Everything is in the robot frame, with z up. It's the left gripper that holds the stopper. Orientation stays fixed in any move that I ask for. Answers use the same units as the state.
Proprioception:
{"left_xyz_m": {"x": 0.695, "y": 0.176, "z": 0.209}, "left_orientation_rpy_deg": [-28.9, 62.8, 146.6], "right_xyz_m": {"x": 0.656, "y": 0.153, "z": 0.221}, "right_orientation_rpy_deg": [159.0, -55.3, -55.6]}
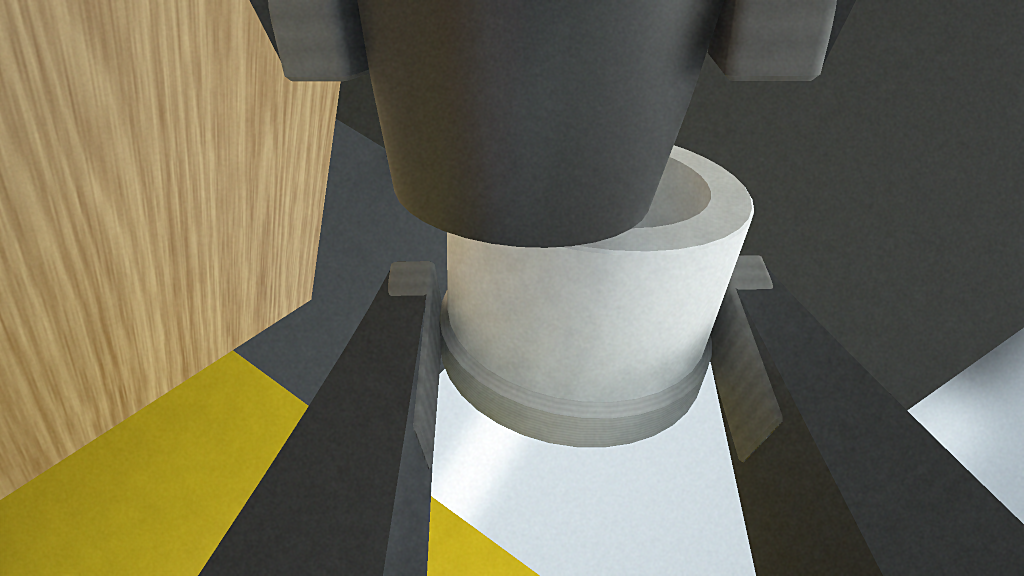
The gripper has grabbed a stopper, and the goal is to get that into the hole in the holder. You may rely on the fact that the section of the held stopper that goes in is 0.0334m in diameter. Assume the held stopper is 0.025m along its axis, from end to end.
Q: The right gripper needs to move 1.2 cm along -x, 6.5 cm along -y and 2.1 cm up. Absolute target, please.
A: {"x": 0.644, "y": 0.088, "z": 0.242}
